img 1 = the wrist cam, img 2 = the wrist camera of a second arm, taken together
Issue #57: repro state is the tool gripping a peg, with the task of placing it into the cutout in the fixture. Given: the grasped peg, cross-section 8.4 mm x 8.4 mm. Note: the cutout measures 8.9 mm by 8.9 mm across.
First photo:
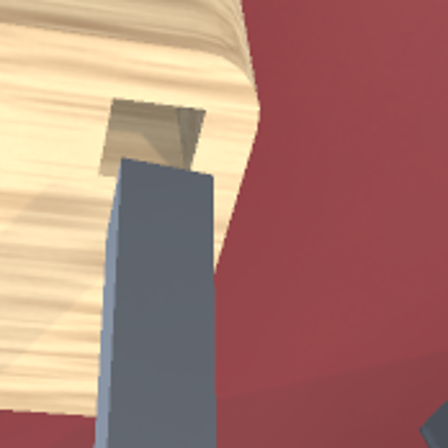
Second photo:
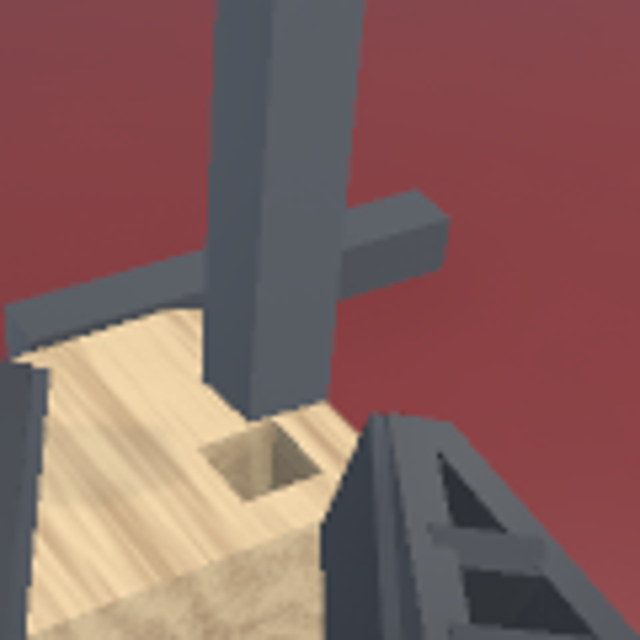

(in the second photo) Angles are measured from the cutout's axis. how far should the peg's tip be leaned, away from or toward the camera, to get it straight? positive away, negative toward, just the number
+8.2°
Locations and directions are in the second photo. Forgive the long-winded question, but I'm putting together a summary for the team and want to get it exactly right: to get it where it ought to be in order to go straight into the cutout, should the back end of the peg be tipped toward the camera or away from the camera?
Toward
